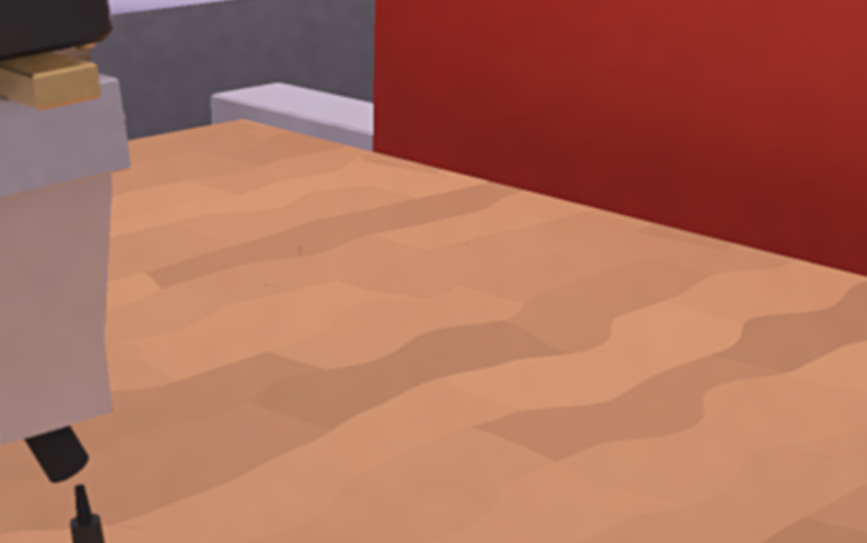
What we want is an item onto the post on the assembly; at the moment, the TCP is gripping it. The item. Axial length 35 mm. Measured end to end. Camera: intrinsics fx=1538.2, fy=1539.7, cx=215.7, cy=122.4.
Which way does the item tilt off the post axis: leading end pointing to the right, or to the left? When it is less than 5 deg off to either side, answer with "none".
right
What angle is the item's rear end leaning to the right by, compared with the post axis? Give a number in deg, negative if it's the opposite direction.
-21
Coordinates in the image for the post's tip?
(79, 486)
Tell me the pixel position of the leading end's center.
(70, 469)
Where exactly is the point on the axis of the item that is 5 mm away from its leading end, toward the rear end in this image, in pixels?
(57, 449)
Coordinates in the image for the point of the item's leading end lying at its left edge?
(50, 481)
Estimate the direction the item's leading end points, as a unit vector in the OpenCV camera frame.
[0.48, 0.85, 0.20]
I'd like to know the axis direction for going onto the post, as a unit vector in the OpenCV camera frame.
[0.13, 0.97, 0.20]
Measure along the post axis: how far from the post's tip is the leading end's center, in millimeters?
4.1 mm
